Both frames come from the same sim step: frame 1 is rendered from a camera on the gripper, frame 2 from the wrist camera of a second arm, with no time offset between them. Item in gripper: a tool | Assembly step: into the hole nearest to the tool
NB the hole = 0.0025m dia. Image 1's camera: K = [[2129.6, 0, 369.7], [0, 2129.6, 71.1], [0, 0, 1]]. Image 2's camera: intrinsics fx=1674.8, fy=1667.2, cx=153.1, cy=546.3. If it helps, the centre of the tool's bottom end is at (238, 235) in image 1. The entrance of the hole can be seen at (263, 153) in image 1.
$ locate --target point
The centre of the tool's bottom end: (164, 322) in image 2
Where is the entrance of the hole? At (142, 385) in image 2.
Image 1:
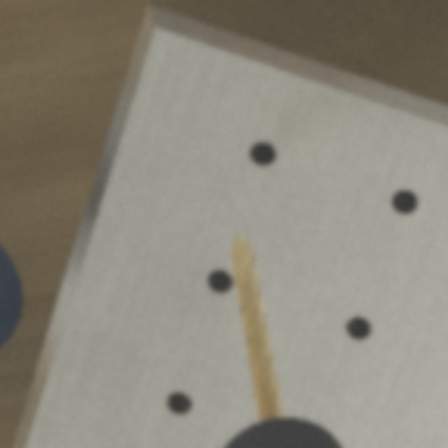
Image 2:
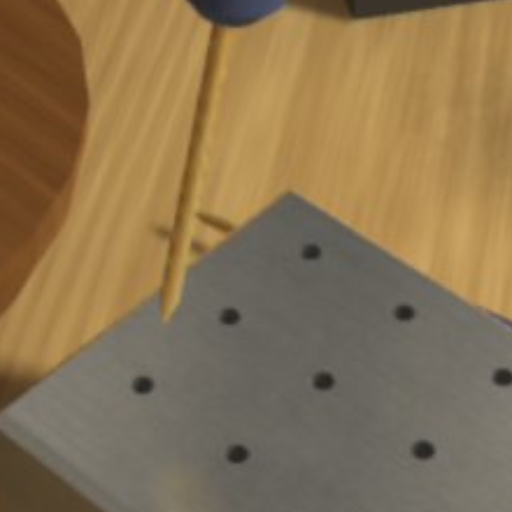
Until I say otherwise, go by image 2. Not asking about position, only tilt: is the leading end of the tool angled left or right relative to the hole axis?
Left
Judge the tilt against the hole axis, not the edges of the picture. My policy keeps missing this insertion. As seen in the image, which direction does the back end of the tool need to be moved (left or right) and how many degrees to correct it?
Left, 10 degrees
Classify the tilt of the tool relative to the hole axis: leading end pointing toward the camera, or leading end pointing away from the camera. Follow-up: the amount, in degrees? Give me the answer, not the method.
10 deg toward
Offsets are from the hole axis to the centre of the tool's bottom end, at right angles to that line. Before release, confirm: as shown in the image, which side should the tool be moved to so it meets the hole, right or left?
Left
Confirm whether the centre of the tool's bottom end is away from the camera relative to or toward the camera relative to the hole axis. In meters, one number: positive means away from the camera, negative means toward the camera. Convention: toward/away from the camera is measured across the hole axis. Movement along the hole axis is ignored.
-0.0017
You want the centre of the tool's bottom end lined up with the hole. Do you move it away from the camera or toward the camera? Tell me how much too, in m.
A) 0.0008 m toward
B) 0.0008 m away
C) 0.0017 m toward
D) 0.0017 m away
D
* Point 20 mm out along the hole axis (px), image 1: (227, 247)
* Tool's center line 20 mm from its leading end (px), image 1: (260, 359)
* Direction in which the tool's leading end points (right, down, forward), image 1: [-0.14, -0.40, 0.91]
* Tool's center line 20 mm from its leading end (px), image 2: (199, 146)
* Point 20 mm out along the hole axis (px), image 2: (138, 247)
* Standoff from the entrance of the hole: 0.0113 m
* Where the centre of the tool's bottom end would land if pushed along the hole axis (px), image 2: (165, 397)
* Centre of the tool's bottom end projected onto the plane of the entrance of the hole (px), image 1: (258, 183)
